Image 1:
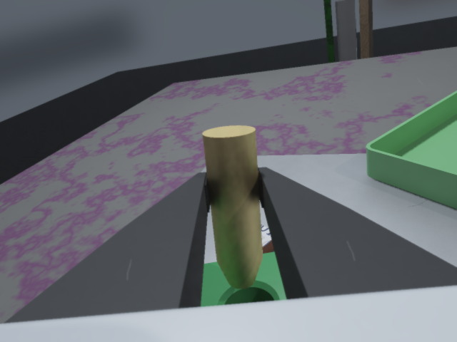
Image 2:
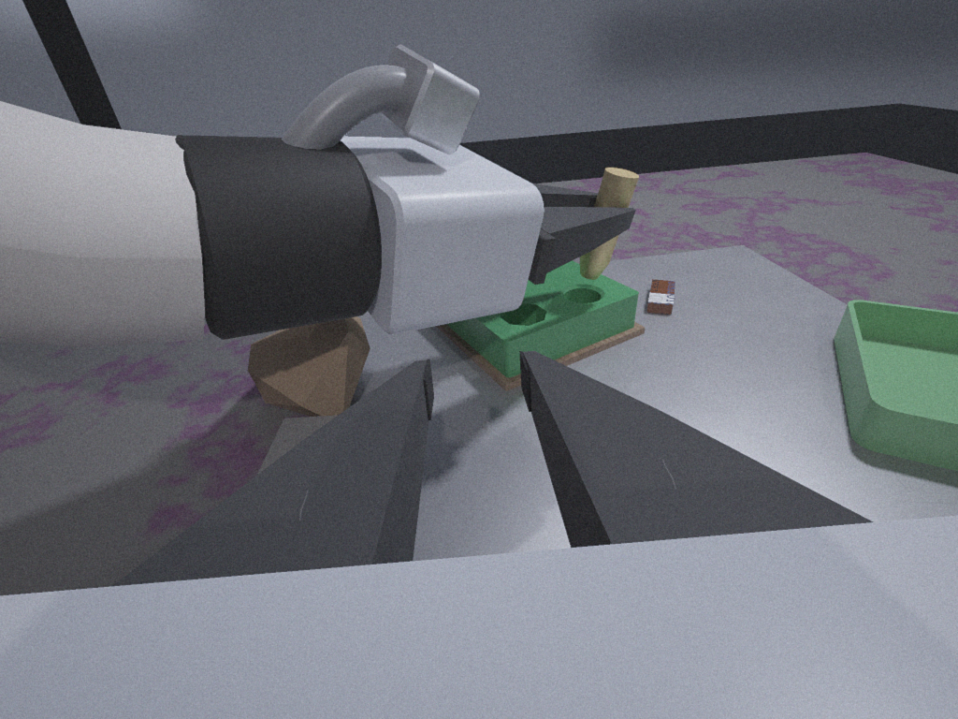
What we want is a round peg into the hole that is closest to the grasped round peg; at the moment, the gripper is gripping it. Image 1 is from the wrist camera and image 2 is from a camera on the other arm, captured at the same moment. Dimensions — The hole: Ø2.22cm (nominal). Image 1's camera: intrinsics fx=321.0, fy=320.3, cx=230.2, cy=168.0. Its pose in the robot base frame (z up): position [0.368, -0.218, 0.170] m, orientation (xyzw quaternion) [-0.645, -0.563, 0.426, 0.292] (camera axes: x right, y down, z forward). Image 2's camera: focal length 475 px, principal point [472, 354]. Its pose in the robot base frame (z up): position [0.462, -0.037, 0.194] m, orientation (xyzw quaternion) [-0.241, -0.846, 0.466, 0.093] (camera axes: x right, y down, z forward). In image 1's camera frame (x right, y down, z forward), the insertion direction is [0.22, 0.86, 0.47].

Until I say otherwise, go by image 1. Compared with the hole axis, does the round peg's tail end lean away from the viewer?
Yes
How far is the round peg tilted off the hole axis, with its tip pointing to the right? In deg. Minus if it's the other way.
-10
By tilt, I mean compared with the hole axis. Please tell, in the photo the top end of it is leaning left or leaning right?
right
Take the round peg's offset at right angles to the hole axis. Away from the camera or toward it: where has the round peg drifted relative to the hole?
Away from it
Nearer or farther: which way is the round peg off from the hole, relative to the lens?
Farther
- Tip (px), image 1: [241, 279]
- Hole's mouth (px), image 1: [247, 306]
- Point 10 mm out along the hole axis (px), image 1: [242, 289]
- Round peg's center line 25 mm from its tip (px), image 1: [236, 223]
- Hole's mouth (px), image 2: [582, 293]
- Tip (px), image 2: [589, 275]
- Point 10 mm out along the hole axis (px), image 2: [583, 278]
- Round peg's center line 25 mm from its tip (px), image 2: [601, 236]
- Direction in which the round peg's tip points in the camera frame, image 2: [-0.15, 0.81, 0.57]
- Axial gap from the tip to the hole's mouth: 10.4 mm
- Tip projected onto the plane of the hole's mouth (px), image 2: [587, 291]
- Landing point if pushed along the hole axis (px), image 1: [246, 297]
